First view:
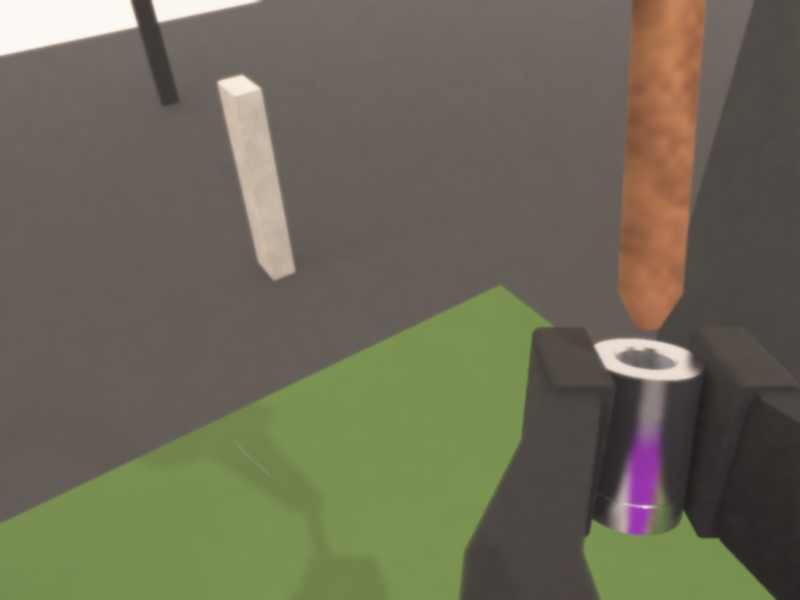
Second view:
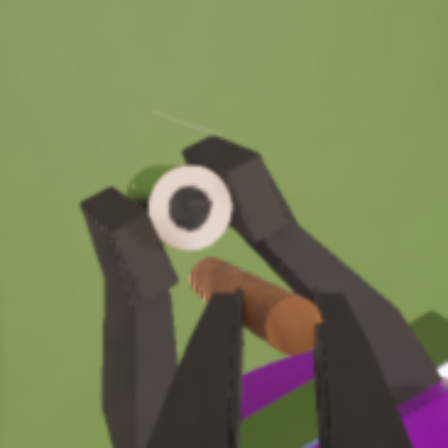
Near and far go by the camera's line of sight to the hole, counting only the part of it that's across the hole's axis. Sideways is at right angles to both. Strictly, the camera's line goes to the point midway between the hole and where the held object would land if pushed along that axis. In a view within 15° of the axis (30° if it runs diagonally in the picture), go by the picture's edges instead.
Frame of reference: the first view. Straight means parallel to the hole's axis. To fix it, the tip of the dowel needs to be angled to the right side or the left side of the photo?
It needs to be angled to the left side.
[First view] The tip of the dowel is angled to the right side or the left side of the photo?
It is angled to the right side.
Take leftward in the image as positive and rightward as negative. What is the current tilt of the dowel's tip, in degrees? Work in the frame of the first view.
-3°
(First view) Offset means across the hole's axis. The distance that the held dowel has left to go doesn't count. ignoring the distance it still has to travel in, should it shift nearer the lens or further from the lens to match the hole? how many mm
further from the lens, 11 mm
